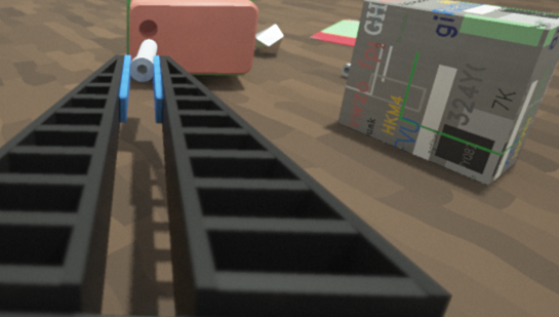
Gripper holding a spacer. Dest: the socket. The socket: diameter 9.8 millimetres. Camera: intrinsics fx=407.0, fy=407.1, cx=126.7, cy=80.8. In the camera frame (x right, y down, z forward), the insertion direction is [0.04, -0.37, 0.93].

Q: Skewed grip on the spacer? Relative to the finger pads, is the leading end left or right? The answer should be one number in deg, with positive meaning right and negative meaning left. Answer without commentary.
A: +6
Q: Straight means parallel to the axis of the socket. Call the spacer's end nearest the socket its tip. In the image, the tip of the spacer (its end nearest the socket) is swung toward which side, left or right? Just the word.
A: right
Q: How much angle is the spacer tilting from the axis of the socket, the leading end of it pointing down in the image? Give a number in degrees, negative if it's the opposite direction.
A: 0
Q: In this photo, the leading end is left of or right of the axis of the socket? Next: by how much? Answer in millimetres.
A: 0 mm
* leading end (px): (149, 47)
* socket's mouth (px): (148, 28)
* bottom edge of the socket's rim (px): (148, 37)
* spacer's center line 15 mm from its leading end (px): (145, 57)
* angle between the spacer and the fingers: 6 deg
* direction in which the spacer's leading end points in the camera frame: [0.14, -0.36, 0.92]
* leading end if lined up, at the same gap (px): (149, 47)
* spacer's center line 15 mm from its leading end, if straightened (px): (149, 58)
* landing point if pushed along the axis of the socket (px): (148, 28)
